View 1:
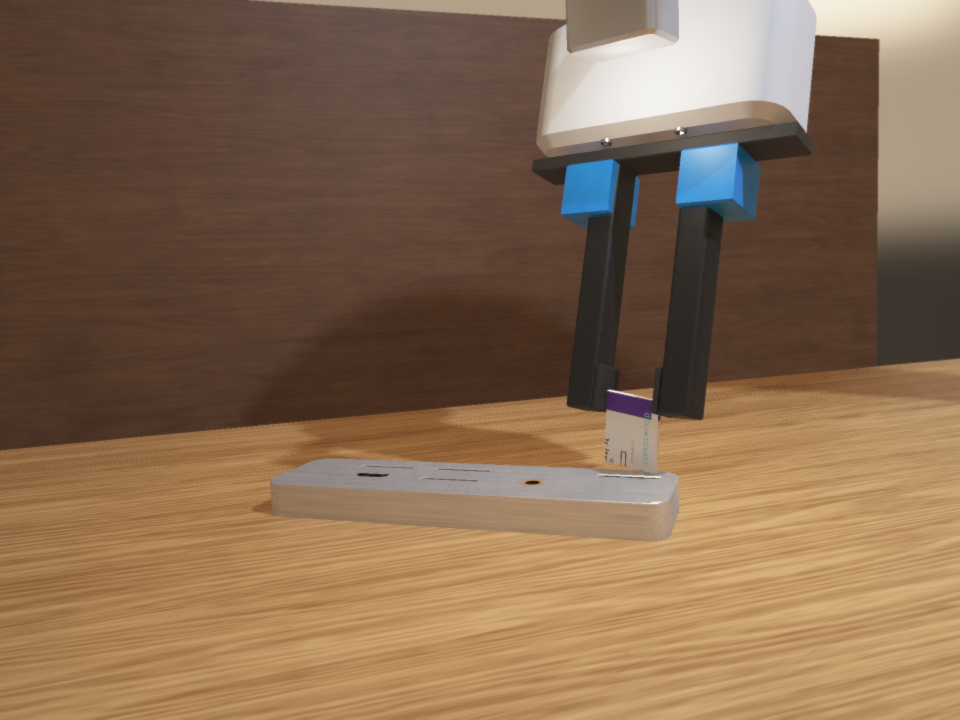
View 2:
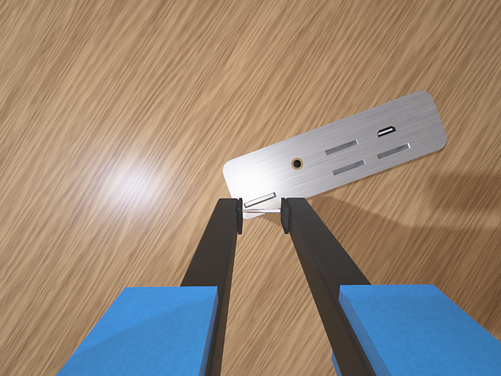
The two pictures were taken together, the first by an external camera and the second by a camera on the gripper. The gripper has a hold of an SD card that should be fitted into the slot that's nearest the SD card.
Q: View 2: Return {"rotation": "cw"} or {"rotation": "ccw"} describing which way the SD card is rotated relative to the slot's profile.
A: {"rotation": "cw"}

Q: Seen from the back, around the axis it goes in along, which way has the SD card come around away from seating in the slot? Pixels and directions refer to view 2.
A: Clockwise

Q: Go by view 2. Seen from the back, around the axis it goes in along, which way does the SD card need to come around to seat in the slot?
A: Counterclockwise

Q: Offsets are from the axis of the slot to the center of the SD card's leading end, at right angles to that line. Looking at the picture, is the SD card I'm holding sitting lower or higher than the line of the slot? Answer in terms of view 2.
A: lower

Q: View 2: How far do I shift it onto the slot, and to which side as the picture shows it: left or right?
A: 3.6 mm to the left

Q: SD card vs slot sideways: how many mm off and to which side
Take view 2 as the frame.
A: 3.6 mm, right

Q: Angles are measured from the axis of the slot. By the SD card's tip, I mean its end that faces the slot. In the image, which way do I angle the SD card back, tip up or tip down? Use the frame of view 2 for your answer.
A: Tip up

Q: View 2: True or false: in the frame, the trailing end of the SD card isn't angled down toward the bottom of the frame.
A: True

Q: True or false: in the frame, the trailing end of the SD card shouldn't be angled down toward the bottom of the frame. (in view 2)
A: False

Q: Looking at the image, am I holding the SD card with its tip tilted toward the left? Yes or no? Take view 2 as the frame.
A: No

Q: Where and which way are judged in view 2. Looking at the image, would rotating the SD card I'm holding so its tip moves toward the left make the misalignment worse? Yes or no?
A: No

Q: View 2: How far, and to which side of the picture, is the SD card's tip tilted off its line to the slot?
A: 8° to the right
